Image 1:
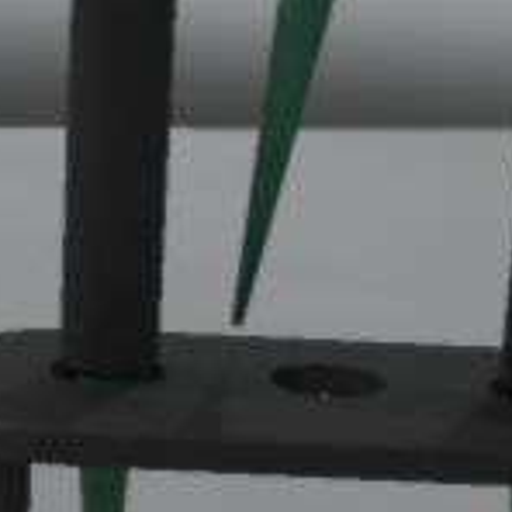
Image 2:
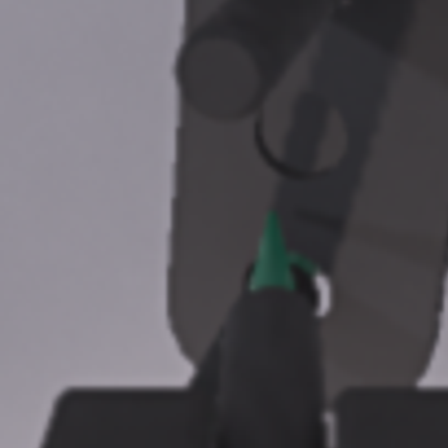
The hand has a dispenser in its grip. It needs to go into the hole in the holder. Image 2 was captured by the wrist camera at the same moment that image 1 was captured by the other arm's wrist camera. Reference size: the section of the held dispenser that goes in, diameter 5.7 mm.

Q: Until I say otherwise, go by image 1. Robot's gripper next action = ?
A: Tilt the dispenser's back end 7.9 degrees to the left and 11.9 degrees away from the viewer, pivoting on its tip. Move the dispenser 8.7 mm to the right. Then slide it straight in.
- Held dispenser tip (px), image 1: (236, 323)
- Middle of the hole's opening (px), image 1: (327, 380)
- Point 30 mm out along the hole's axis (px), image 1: (354, 46)
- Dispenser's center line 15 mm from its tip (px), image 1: (269, 172)
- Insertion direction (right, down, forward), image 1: [-0.04, 0.93, 0.38]
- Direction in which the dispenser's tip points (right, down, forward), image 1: [-0.15, 0.81, 0.57]
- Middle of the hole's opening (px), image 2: (300, 136)
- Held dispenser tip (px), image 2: (272, 216)
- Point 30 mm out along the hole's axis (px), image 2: (238, 229)
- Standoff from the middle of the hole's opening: 4.5 mm
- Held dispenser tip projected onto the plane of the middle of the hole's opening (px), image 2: (280, 202)
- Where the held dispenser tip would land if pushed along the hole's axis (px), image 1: (233, 371)
